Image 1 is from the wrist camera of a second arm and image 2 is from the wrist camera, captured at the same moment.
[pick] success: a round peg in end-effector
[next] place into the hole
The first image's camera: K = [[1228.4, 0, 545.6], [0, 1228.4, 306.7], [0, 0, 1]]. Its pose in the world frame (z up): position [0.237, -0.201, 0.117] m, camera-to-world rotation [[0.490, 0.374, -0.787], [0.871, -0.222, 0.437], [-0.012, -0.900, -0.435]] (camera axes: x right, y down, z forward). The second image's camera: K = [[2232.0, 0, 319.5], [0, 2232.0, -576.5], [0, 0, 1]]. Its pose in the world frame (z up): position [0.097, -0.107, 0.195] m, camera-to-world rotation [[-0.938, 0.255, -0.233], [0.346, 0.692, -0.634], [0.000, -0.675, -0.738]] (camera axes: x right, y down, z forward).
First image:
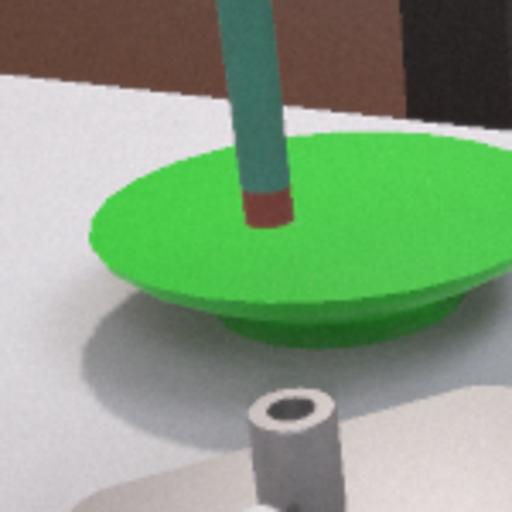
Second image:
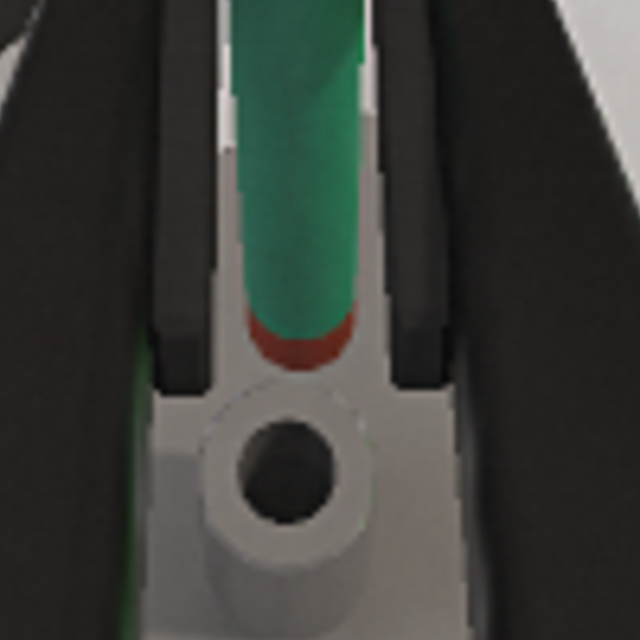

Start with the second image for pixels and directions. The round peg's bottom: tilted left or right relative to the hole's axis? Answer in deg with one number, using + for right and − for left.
0.0

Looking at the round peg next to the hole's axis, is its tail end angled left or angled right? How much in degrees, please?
0.0 deg

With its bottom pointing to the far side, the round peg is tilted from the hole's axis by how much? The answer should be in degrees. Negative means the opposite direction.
0.0
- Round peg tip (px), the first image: [269, 220]
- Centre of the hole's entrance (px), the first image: [291, 408]
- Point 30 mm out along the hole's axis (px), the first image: [269, 220]
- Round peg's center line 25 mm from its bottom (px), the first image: [248, 40]
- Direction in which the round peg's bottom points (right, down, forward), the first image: [0.01, 0.90, 0.43]
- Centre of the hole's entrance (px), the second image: [286, 471]
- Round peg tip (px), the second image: [300, 315]
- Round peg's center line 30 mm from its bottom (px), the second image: [297, 99]
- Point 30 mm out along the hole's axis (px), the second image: [281, 313]
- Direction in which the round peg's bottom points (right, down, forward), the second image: [0.00, 0.68, 0.74]
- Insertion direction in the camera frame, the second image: [0.00, 0.68, 0.74]
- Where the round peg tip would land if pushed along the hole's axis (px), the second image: [303, 471]
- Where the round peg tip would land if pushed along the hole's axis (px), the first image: [291, 404]
